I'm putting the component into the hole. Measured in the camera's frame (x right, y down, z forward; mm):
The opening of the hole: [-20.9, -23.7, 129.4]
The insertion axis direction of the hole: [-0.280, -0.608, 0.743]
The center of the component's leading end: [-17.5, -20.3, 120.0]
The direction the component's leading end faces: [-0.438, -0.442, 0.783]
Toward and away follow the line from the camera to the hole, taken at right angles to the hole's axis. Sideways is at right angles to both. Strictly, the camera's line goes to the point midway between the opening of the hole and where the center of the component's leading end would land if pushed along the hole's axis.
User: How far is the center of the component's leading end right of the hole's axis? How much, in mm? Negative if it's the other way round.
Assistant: 1.3
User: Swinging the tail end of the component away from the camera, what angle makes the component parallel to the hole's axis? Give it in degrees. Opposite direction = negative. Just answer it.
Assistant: 7
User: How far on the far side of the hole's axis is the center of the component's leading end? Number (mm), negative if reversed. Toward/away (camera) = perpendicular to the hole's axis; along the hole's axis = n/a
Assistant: -3.2
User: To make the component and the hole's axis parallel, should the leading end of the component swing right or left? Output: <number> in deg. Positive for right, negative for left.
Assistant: 12
